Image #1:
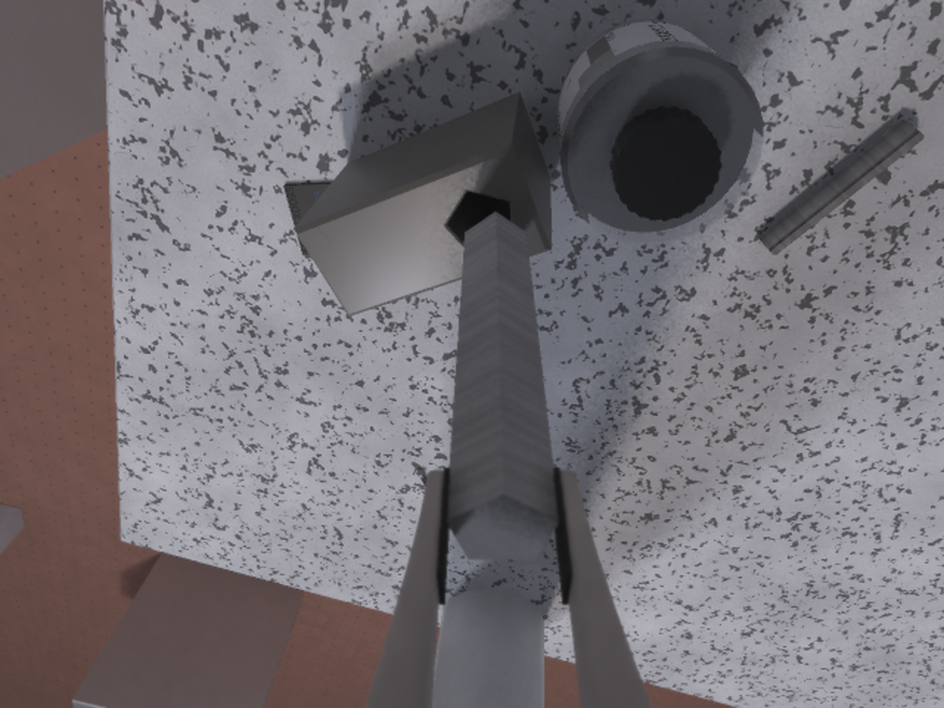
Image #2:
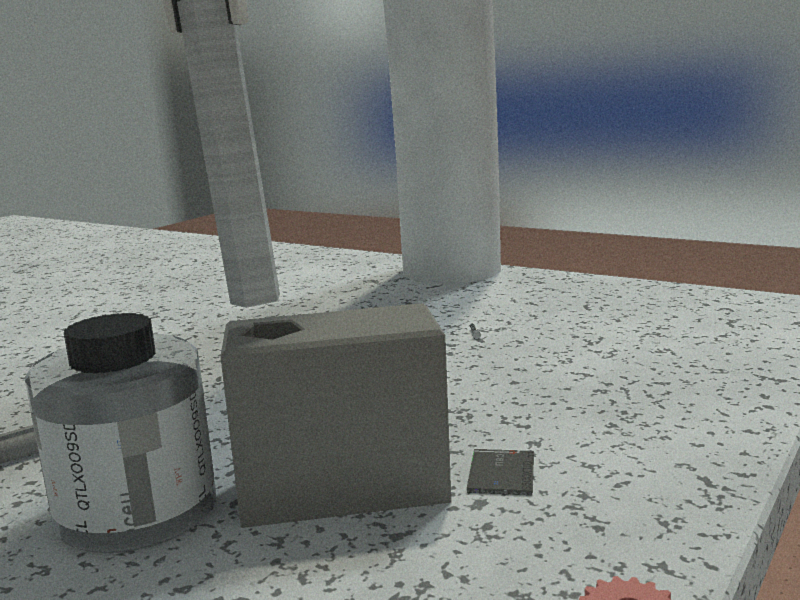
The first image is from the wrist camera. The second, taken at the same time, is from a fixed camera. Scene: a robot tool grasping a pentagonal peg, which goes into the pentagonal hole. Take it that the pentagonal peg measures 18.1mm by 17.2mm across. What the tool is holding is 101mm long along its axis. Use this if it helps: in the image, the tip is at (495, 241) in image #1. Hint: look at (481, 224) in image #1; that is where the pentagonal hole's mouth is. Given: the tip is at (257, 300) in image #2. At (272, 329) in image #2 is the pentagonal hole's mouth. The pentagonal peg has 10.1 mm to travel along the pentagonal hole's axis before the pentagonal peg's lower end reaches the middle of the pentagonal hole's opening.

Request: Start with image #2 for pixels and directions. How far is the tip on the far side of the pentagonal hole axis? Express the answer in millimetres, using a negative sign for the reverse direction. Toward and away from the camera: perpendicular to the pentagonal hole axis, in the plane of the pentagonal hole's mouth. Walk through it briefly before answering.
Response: Image #2: tip at (257, 300), pentagonal hole at (272, 329)
Image #1: tip at (495, 241), pentagonal hole at (481, 224)
Let g be the gap along the axis, d the offset away from image #2's camera, and s the offset to the right in image #2
s ≈ -4.2 mm
In image #2 it looks 10.5 mm out along the axis: 0.95 g + 0.3 d = 10.5
In image #1 it looks 4.0 mm out along the axis: 0.41 g + 0.73 d + 0.54 s = 4.0
Solving: g = 10.1 mm, d = 2.9 mm
So: 2.9
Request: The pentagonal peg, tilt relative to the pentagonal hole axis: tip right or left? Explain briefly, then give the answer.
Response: Tip at (257, 300)
50 mm back along its center line: (233, 157)
If it were straight, that would be at (242, 157)
The difference has a component of 9.5 px left
At about 3.02 px/mm, that's 9.5 / 3.02 = 3.1 mm
Its rear end leans asin(3.1 / 50) = 4° that way, so its tip points right
So: Right
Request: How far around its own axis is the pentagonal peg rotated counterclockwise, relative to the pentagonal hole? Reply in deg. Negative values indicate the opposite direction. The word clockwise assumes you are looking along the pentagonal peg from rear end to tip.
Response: -23
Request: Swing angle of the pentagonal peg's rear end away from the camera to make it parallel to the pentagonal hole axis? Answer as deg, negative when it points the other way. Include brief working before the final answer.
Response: If it were straight, the pentagonal peg would be seen about 74° from end-on
It's seen about 78° from end-on
Its rear end leans 78 - 74 = 4° away from the camera, so its tip points toward the camera
So: -4
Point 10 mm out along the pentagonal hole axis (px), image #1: (478, 238)
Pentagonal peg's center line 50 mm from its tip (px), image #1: (497, 342)
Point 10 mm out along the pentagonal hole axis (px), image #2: (269, 301)
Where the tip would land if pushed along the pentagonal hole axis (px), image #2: (260, 327)
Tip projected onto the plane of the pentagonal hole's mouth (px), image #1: (497, 227)
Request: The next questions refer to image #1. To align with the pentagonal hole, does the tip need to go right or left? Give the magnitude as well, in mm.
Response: Left, 5.1 mm
